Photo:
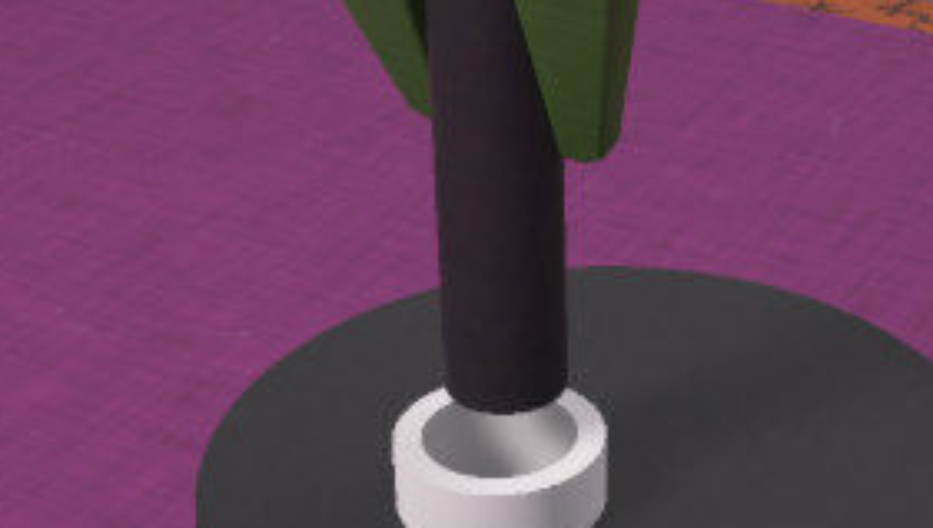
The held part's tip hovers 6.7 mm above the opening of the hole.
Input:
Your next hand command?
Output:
It's lined up and straight, so guide it straight in.
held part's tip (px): x=506, y=380
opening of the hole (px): x=499, y=433
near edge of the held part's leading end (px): x=507, y=414
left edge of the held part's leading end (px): x=444, y=383
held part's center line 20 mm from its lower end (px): x=501, y=238
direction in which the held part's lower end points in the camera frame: [-0.01, 0.89, 0.46]
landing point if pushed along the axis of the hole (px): x=508, y=426
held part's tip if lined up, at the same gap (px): x=498, y=387
